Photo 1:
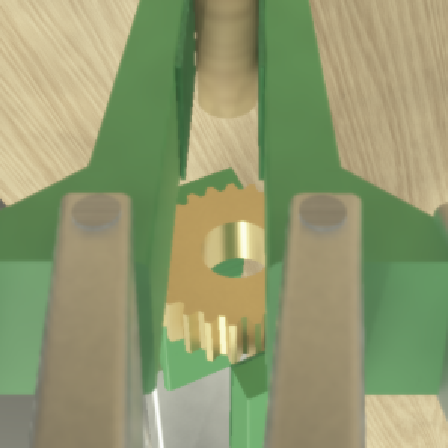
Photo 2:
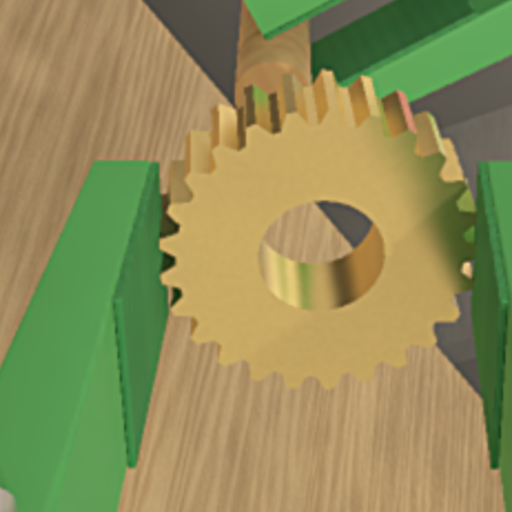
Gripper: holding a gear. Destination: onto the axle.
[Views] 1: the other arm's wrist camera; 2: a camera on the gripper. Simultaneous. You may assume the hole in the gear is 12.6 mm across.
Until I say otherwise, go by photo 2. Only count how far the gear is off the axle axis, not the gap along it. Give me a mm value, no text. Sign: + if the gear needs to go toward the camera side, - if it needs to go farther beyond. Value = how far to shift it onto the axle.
-0.8

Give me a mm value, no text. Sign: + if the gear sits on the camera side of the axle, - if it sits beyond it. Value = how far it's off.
0.8

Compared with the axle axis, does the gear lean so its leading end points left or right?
left
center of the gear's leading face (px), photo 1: x=237, y=248
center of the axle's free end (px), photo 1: x=227, y=97
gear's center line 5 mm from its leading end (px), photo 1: x=238, y=269
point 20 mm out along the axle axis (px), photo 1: x=229, y=186
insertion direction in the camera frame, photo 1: [0.01, -0.82, -0.57]
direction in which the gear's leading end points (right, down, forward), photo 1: [-0.02, -0.85, -0.53]
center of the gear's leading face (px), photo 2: x=315, y=211
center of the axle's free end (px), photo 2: x=273, y=97
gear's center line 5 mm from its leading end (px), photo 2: x=318, y=235
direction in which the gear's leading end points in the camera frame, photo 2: [-0.09, -0.46, 0.88]
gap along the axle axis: 30.3 mm
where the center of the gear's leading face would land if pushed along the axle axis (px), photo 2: x=311, y=91
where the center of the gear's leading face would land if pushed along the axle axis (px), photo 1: x=236, y=117

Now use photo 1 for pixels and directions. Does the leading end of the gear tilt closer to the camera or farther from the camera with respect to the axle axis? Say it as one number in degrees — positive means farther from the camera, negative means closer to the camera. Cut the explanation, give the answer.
2.8

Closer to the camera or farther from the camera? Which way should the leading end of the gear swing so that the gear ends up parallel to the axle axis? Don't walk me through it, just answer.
closer
